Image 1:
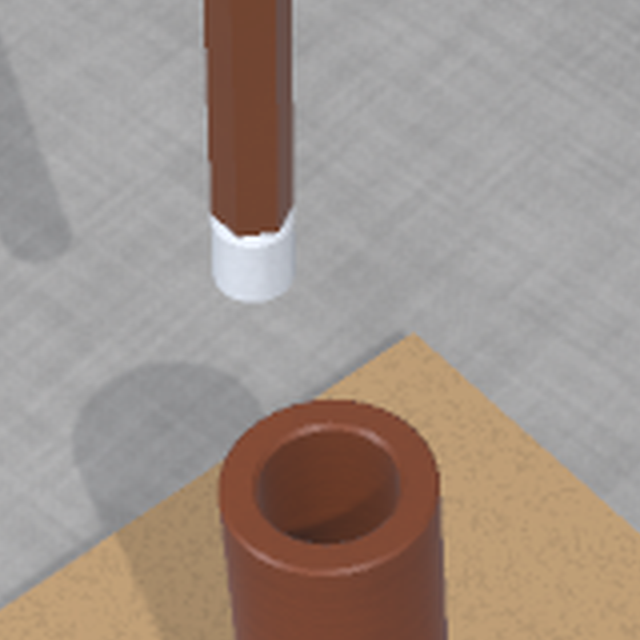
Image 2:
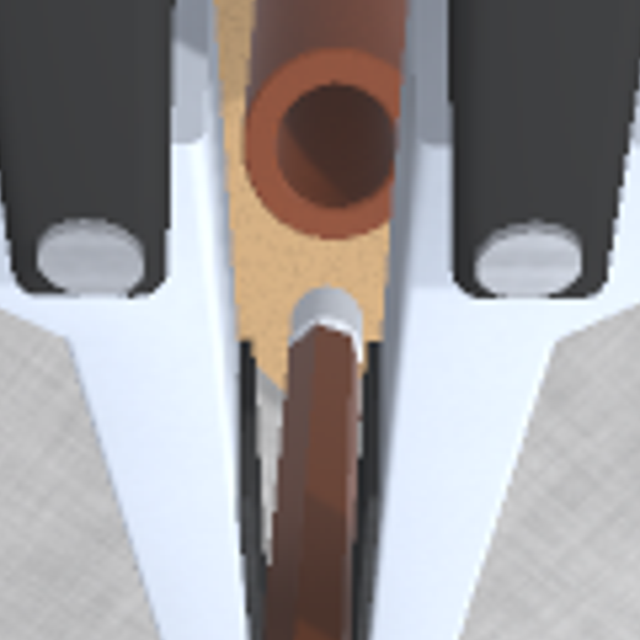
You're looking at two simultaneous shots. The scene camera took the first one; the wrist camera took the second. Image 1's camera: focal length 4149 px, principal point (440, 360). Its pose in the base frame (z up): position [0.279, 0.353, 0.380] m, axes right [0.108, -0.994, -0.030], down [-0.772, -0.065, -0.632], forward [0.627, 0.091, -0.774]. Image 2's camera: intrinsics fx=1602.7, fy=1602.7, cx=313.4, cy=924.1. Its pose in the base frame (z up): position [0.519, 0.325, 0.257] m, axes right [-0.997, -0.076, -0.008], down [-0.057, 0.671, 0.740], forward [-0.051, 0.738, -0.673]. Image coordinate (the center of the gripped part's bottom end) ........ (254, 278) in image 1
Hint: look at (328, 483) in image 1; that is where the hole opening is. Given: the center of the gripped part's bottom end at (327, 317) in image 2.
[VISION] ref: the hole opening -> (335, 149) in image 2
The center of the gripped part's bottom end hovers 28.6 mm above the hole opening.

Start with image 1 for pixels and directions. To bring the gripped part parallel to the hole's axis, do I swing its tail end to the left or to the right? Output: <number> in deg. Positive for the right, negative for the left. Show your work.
Leading end at (254, 278)
30 mm back along its center line: (248, 38)
If it were straight, that would be at (230, 44)
The difference has a component of 18.3 px to the right
At about 12.07 px/mm, that's 18.3 / 12.07 = 1.5 mm
Its tail end leans asin(1.5 / 30) = 3° that way, so its leading end points to the left
So: -3
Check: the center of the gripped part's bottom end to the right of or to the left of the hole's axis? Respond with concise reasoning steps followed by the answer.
Leading end at (254, 278), hole at (328, 483)
Gap along the axis ≈ 28.6 mm
Pushed straight in, it lands at (273, 476)
Its miss has a component of 53.9 px to the left
Scale that way ≈ 10.68 px/mm
Offset = 53.9 / 10.68 = 5.0 mm
So: left
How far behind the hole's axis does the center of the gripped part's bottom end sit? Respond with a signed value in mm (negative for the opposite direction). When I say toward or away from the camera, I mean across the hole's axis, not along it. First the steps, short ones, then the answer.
Image 1: leading end at (254, 278), hole at (328, 483)
Image 2: leading end at (327, 317), hole at (335, 149)
Let g be the gap along the axis, d the offset away from image 1's camera, and s the offset to the right in image 1
s ≈ -5.0 mm
In image 1 it looks 18.6 mm out along the axis: 0.61 g + 0.79 d + 0.01 s = 18.6
In image 2 it looks -0.9 mm across the axis (right is positive): -0.99 d - 0.11 s = -0.9
Solving: g = 28.7 mm, d = 1.5 mm
So: 1.5
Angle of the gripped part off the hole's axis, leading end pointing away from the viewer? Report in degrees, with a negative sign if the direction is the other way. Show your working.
If it were straight, the gripped part would be seen about 41° from end-on
It's seen about 42° from end-on
Its tail end leans 42 - 41 = 1° away from the viewer, so its leading end points toward the viewer
So: -1
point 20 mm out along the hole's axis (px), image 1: (317, 347)
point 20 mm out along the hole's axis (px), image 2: (335, 229)
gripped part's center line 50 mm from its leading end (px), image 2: (310, 591)
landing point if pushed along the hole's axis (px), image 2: (327, 196)
